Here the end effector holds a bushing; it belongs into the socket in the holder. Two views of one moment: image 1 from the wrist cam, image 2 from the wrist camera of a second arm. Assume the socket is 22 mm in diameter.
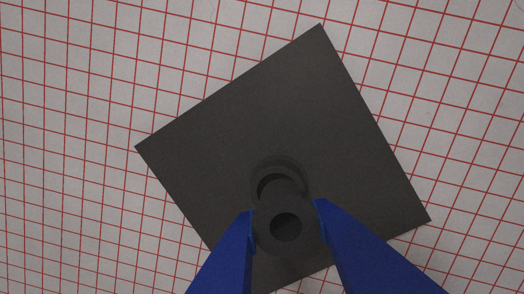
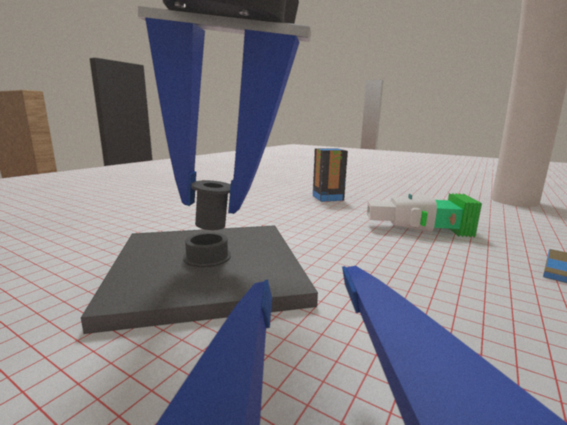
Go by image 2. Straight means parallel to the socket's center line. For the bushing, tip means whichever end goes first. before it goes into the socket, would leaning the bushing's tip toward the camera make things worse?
no

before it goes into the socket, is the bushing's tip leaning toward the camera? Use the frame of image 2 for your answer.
no

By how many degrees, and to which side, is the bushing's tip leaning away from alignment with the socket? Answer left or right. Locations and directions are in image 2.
6 degrees, left
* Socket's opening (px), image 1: [277, 192]
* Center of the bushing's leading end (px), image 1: [281, 198]
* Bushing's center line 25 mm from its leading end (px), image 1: [285, 223]
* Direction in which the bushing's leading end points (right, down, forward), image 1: [0.00, -0.26, 0.97]
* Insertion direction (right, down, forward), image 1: [0.12, -0.27, 0.96]
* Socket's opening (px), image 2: [206, 239]
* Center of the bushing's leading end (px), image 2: [210, 224]
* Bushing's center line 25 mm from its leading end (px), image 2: [213, 189]
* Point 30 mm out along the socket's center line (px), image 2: [204, 197]
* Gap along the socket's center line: 1.0 cm
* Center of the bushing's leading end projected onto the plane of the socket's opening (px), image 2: [211, 238]
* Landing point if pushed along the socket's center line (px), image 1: [282, 189]

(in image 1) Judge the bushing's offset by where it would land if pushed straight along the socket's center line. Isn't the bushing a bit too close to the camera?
Yes

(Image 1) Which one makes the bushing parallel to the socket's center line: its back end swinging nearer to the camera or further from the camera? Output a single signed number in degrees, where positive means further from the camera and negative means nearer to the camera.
2

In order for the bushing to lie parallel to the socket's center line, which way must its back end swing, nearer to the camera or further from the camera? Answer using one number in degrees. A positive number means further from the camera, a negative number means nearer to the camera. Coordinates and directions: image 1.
2
